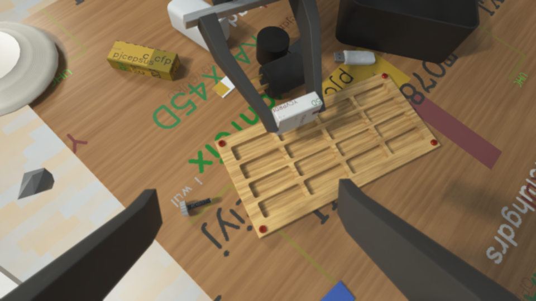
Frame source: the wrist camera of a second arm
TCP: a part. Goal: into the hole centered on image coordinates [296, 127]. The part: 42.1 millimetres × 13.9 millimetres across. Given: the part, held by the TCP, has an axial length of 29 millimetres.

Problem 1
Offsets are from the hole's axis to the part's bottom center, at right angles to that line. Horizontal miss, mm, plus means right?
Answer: -5.1 mm

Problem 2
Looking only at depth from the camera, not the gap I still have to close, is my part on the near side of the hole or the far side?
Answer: It's on the near side.

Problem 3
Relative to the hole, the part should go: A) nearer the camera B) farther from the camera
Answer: B

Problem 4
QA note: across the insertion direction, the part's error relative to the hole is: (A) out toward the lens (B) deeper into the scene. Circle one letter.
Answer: A
